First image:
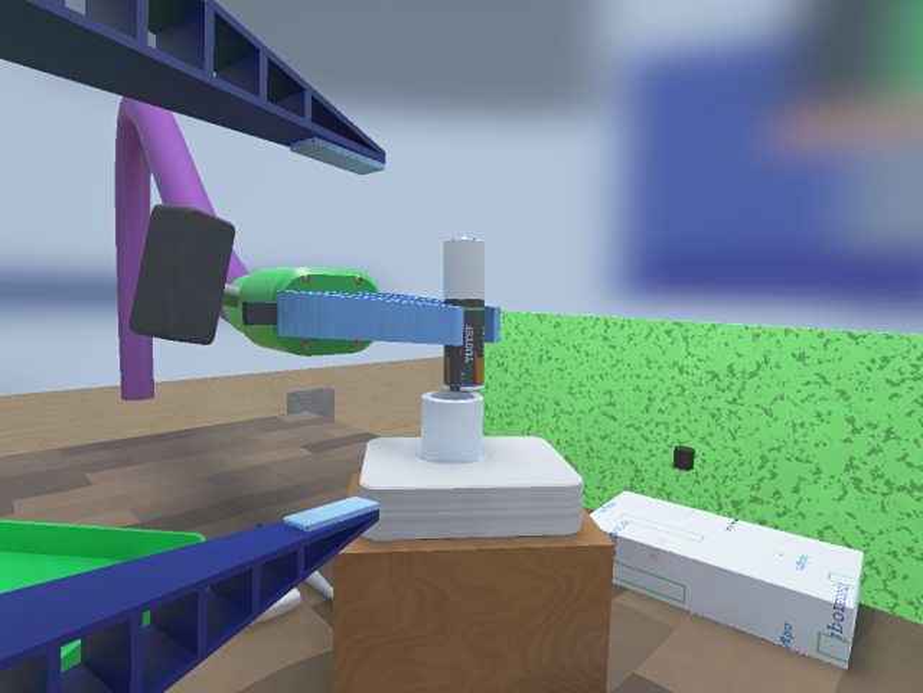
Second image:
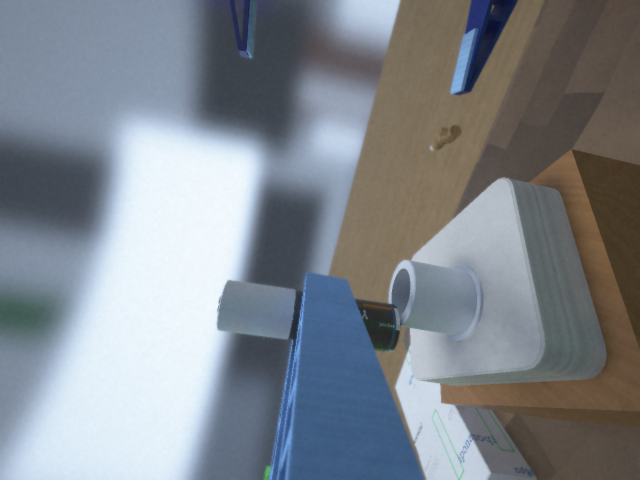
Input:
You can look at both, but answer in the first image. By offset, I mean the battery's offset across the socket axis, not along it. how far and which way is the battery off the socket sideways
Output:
4.7 mm right
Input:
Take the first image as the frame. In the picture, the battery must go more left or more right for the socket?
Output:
More left
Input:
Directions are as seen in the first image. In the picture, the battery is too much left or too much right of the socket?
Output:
Too much right
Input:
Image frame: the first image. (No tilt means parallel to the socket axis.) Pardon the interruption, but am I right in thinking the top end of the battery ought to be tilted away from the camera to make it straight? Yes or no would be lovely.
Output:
No
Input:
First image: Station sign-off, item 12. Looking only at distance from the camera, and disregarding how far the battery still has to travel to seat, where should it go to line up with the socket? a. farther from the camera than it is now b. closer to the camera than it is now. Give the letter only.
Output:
b
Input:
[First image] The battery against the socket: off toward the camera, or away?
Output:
away
